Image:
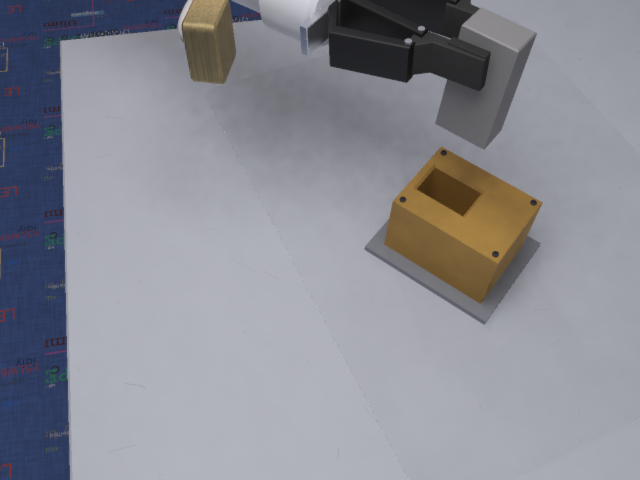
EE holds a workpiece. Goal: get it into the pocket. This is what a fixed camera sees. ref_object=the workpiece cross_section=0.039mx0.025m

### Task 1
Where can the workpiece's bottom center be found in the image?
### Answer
(467, 128)
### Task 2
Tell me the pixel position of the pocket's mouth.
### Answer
(449, 189)
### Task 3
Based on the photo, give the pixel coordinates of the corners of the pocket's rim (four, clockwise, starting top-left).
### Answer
(435, 165), (482, 191), (463, 214), (416, 187)
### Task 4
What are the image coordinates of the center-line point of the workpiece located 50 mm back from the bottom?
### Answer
(486, 71)
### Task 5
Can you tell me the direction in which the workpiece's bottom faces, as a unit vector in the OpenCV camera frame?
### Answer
[-0.07, 0.62, 0.78]
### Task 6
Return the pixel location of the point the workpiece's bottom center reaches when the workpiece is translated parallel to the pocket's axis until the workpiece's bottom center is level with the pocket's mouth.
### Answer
(448, 191)
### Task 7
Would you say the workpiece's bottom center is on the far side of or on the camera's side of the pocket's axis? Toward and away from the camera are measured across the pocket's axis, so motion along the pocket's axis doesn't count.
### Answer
Camera's side
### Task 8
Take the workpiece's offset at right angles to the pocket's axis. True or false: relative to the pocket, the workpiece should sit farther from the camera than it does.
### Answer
True
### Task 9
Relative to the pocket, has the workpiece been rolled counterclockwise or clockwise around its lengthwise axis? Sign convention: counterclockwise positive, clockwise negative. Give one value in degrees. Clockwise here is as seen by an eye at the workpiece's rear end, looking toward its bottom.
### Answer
0.0
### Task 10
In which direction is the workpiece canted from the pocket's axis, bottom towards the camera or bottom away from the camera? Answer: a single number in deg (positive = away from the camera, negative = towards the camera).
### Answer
-3.6
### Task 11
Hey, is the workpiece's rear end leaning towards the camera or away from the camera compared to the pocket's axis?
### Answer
Away
